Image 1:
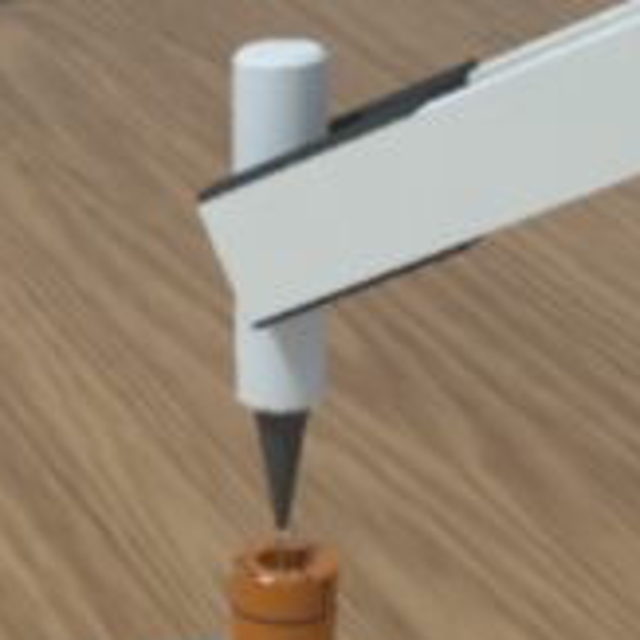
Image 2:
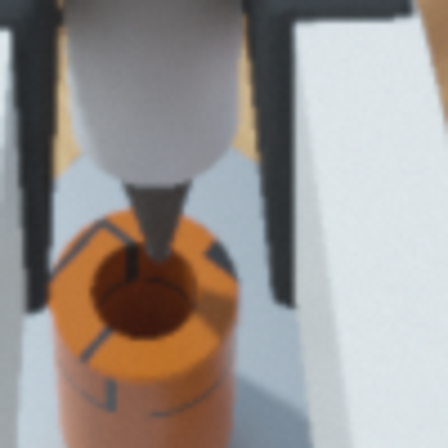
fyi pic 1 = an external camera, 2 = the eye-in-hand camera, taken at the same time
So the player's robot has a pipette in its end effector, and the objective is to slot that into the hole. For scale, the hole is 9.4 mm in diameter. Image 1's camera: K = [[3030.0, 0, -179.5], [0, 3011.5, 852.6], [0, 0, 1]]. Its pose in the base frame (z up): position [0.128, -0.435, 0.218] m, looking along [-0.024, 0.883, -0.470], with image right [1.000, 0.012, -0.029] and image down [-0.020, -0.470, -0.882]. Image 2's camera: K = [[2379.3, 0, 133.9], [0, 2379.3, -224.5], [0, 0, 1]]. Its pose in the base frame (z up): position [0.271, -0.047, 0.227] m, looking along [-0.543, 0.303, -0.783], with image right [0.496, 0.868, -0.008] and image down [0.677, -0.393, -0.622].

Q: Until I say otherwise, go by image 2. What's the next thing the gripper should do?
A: Swing the pipette's top 3 degrees closer to the camera, pivoting on its tip. Move the pipette 1.3 mm left and 1.3 mm closer to the camera. Then slide it straight in.
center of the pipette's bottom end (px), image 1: (281, 528)
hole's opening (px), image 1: (285, 559)
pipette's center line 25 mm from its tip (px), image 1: (281, 373)
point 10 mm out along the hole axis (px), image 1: (288, 498)
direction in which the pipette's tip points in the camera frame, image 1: [0.07, 0.88, 0.46]
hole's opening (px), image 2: (144, 290)
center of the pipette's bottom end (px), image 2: (159, 252)
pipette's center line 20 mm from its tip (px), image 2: (155, 125)
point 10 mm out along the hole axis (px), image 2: (144, 236)
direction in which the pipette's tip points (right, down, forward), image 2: [0.02, 0.66, 0.75]
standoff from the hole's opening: 4.5 mm
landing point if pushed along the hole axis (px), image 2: (159, 276)
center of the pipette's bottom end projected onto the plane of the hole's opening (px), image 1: (280, 555)
